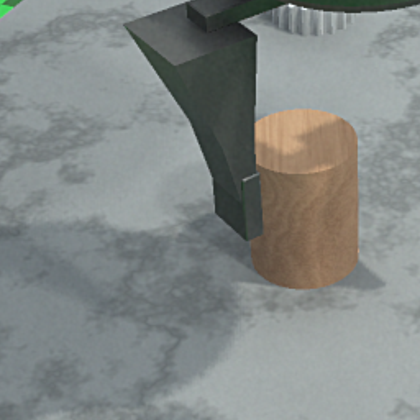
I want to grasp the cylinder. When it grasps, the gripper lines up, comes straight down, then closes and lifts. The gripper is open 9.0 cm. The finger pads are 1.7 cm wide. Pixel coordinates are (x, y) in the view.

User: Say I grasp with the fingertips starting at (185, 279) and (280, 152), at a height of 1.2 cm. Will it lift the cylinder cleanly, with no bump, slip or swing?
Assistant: No
